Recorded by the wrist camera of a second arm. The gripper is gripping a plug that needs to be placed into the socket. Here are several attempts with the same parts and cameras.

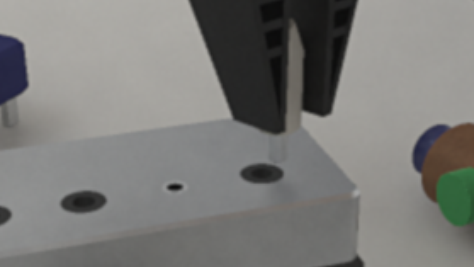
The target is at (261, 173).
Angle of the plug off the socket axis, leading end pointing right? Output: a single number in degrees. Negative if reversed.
0

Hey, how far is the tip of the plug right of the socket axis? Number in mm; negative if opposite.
+4.0

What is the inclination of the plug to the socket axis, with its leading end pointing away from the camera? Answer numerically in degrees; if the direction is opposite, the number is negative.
+8

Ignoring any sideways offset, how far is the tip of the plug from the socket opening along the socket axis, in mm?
4.0 mm

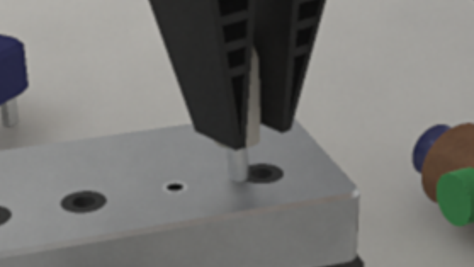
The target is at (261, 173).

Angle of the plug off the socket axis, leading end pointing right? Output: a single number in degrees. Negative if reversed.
+2

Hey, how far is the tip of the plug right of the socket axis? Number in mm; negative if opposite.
-6.0

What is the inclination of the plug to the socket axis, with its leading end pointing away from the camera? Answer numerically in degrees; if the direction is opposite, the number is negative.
-3

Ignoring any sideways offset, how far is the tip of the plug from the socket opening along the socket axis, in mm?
0.3 mm

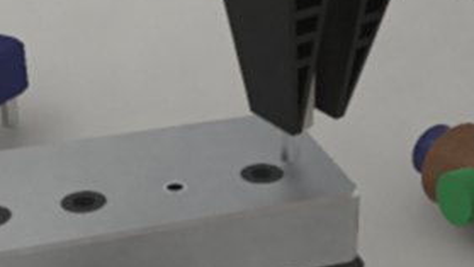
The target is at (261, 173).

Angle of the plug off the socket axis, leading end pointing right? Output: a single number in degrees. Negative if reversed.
0

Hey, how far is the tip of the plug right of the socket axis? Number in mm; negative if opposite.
+7.3

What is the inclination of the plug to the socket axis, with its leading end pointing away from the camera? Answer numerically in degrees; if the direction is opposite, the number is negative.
0

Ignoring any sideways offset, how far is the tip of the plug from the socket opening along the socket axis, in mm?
1.3 mm

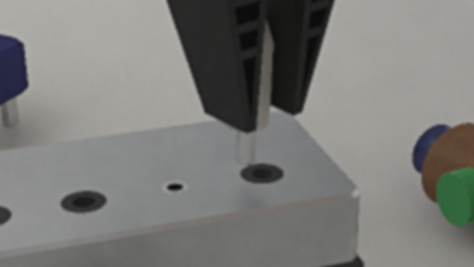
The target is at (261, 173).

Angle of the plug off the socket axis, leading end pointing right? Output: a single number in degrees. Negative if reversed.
-2

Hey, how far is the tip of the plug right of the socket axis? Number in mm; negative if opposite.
-4.5

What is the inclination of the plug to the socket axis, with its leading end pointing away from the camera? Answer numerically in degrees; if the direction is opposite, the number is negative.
-2

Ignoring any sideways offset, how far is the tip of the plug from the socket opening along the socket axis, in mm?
5.4 mm
